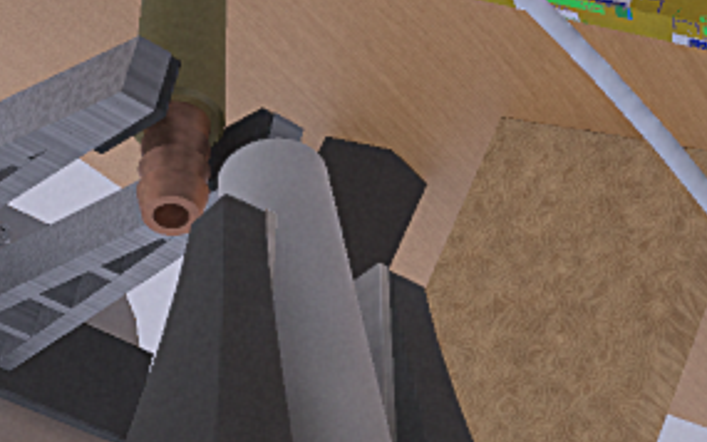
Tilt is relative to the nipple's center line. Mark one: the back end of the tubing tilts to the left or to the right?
right
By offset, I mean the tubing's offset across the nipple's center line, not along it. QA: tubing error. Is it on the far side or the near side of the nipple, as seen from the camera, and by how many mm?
Near side, 7 mm
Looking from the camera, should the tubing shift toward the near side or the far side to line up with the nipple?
Far side
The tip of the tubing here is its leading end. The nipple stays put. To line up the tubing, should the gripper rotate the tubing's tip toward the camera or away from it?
Rotate the tip 4° toward the camera.
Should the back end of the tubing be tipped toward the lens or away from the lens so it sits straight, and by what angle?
Away from the lens, 4°
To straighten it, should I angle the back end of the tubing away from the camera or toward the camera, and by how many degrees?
Away from the camera, 4 degrees
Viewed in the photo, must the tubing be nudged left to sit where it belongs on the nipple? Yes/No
Yes
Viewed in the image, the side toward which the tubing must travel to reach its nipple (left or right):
Left
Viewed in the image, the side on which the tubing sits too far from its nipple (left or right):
Right
